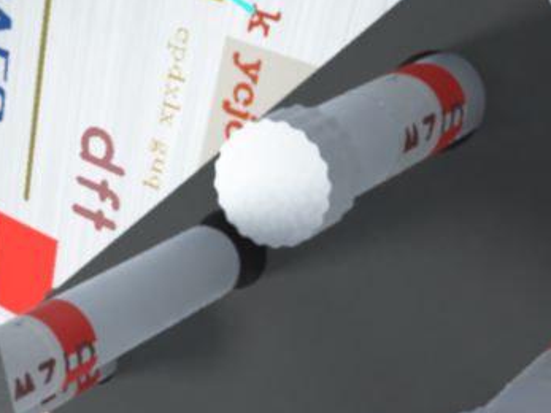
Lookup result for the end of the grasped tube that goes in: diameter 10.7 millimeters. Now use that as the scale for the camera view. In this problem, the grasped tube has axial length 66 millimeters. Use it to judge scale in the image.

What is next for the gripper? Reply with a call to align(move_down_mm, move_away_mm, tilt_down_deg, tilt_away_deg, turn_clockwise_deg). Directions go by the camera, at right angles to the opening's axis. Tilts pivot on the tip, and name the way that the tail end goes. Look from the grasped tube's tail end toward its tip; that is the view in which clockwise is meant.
align(0.0, 0.4, 0, 0, 0)
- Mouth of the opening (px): [230, 249]
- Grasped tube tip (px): [210, 260]
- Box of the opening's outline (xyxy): [194, 209, 266, 289]
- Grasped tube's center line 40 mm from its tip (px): [26, 359]
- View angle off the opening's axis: 38 degrees
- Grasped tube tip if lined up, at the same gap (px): [208, 261]
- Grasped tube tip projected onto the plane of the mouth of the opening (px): [232, 248]
